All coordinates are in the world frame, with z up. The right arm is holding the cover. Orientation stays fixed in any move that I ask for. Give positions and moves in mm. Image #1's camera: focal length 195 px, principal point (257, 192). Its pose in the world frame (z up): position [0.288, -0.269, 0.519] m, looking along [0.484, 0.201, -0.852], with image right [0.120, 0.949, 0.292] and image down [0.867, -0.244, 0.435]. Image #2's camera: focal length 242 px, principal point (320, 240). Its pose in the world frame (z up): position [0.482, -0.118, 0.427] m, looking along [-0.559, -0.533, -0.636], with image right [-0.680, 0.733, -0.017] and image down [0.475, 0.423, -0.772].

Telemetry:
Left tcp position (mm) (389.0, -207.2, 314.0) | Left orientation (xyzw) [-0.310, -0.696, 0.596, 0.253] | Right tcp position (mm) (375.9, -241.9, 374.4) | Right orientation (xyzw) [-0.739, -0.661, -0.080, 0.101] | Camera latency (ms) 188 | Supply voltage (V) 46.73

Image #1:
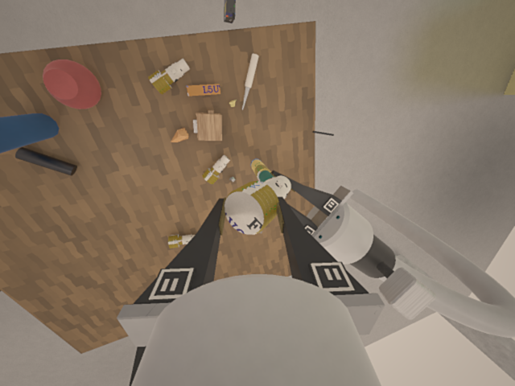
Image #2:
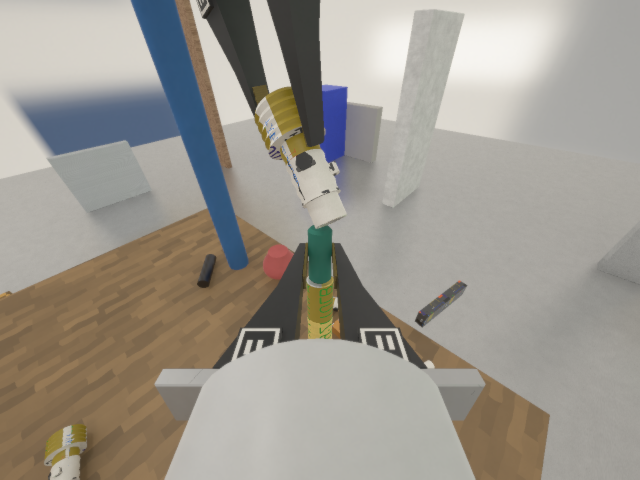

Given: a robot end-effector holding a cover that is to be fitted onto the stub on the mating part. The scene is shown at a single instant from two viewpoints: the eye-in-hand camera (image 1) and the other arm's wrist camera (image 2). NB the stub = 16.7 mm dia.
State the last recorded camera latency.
188 ms
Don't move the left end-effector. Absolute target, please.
(389.0, -207.2, 314.0)
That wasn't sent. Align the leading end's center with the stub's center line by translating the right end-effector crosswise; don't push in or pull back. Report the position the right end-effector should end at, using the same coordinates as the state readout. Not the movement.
(374.7, -252.8, 372.5)
